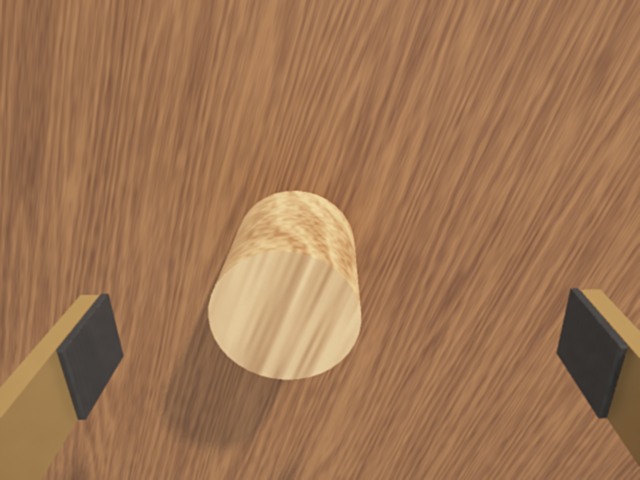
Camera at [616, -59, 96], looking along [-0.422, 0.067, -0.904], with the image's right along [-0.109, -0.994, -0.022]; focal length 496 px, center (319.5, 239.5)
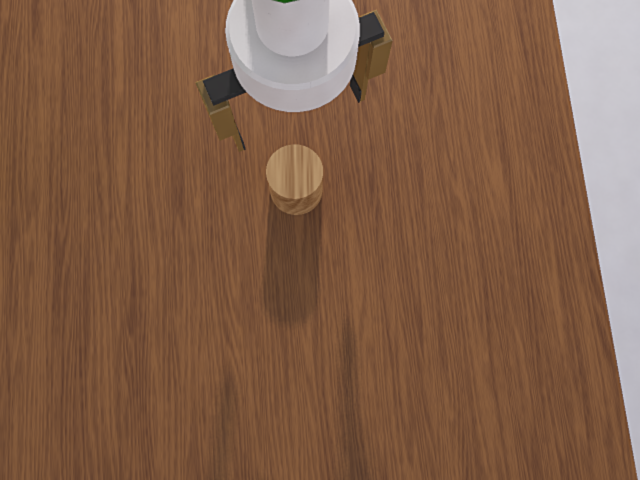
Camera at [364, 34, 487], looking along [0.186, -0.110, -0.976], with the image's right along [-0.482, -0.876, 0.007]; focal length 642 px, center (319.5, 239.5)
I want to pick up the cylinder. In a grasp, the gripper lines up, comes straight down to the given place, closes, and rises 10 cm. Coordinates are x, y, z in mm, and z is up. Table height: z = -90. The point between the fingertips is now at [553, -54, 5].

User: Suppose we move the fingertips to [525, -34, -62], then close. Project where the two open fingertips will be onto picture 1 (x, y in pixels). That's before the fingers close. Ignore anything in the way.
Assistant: [157, 284] and [423, 281]

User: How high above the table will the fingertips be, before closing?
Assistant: 28 mm

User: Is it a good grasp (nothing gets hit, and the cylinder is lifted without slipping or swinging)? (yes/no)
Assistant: yes

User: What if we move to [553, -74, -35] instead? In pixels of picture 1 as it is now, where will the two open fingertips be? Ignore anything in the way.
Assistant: [236, 240] and [576, 236]

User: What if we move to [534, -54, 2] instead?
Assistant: [143, 381] and [549, 379]
